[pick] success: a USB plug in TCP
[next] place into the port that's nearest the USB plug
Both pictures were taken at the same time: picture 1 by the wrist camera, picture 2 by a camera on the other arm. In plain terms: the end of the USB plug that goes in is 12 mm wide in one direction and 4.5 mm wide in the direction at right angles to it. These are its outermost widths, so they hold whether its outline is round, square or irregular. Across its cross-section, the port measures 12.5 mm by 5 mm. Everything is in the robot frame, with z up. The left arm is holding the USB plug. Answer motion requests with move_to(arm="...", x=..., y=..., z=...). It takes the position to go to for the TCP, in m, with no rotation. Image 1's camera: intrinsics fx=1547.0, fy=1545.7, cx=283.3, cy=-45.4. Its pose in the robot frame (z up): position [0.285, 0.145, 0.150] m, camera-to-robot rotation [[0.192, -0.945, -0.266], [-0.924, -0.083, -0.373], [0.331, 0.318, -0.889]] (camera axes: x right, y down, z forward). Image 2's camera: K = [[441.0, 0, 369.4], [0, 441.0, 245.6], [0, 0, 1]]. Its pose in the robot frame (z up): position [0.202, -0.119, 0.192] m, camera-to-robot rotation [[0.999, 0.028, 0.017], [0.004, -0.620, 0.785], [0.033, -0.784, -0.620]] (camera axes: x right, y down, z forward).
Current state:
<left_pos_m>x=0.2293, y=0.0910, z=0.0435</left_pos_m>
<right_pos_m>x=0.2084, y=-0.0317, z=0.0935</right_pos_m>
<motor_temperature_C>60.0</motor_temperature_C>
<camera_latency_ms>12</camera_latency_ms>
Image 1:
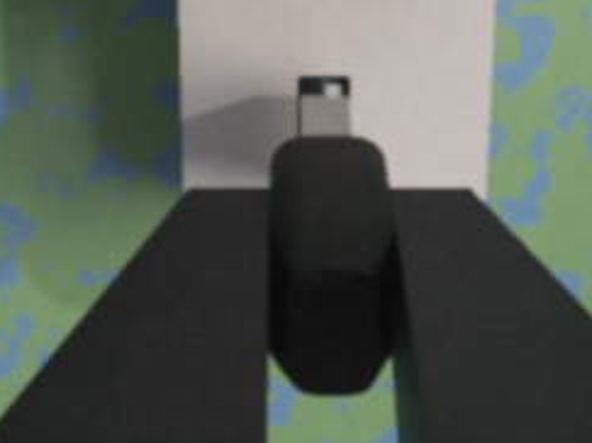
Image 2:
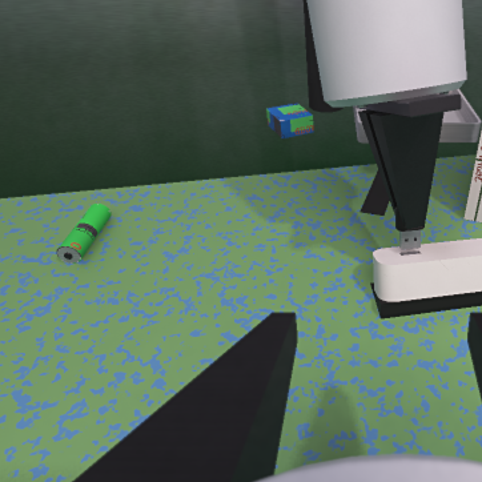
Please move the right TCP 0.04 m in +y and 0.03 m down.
move_to(arm="right", x=0.2084, y=0.0083, z=0.0635)
